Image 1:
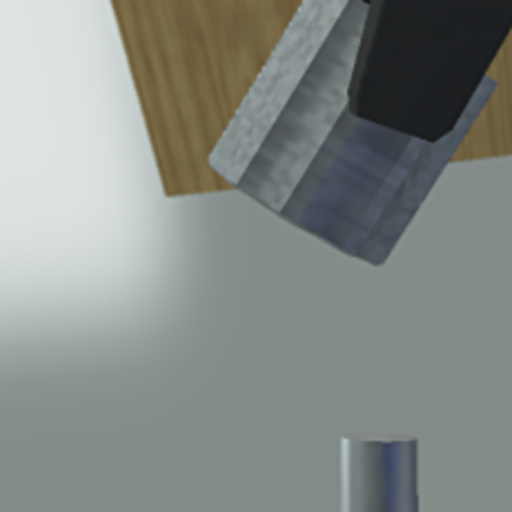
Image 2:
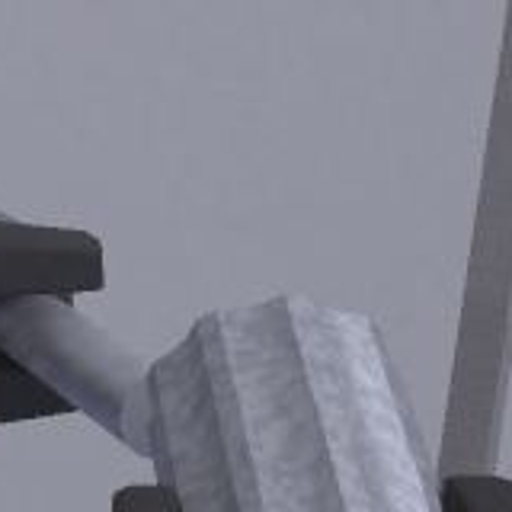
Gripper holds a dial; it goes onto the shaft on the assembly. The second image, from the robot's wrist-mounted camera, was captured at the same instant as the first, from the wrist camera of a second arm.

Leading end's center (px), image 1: (293, 213)
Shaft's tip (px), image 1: (378, 437)
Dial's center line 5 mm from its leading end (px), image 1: (326, 160)
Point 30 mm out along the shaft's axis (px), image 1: (375, 62)
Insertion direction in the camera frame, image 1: [0.00, 1.00, -0.05]
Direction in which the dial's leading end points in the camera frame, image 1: [-0.50, 0.85, 0.17]
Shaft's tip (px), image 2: (159, 416)
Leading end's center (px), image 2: (270, 388)
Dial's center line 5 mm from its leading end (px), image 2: (286, 451)
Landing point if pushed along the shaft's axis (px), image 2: (156, 320)
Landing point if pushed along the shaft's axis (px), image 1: (294, 437)
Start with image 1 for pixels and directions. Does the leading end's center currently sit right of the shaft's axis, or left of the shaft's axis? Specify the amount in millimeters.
6.5 mm left
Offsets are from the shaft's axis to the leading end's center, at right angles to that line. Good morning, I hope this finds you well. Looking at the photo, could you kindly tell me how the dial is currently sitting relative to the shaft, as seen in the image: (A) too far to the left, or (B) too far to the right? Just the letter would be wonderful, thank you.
A
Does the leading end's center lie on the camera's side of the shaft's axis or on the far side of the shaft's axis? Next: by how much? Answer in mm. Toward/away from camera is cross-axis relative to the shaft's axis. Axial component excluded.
1.3 mm to the camera's side
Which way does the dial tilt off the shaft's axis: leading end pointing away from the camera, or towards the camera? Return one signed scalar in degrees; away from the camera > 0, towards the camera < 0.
8
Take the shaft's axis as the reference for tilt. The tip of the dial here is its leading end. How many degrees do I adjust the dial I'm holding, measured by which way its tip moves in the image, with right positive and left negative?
32°
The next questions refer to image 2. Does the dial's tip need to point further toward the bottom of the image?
Yes
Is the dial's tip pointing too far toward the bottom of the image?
No
